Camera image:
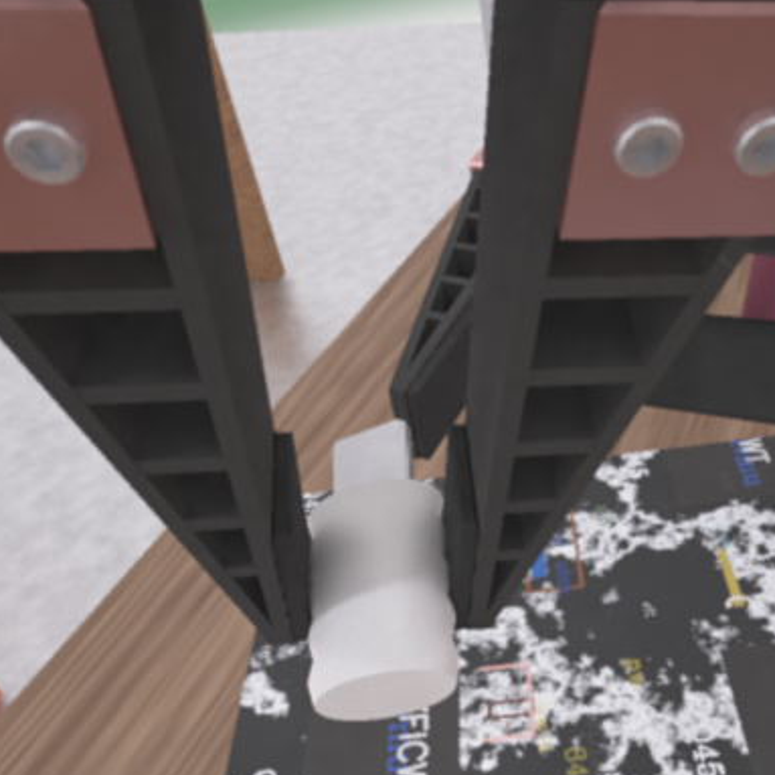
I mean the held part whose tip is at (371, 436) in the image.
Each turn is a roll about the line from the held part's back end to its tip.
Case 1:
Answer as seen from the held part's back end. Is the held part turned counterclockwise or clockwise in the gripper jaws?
counterclockwise

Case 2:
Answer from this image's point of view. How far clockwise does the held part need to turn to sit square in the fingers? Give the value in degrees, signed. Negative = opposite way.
27

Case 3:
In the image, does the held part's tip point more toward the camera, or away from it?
away

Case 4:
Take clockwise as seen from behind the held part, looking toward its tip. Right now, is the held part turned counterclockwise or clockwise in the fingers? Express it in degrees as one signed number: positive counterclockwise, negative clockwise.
27

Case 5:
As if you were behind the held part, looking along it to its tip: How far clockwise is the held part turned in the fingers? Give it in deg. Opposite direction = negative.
-27
